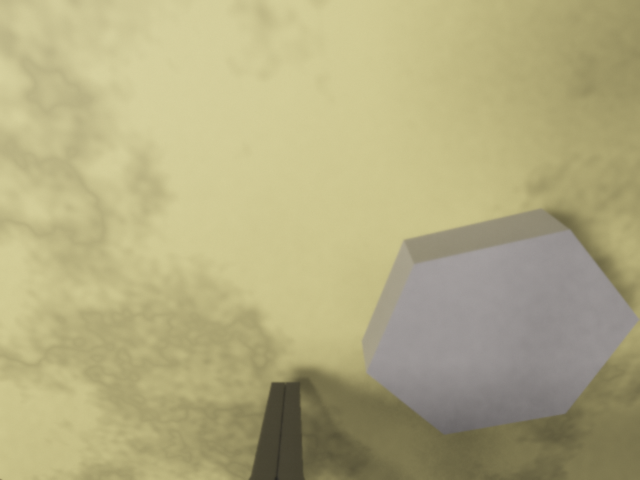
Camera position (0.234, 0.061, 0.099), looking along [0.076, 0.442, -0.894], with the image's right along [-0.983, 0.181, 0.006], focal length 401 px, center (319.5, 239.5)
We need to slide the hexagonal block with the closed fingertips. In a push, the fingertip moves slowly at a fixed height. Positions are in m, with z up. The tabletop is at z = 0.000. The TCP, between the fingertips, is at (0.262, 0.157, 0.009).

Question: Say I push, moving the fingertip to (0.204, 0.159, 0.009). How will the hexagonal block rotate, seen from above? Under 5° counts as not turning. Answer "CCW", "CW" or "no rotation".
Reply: CCW

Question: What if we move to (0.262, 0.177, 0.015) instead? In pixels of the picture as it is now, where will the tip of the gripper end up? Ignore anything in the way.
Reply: (298, 453)

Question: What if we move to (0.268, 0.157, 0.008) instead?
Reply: (269, 394)

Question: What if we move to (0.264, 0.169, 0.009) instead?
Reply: (288, 421)
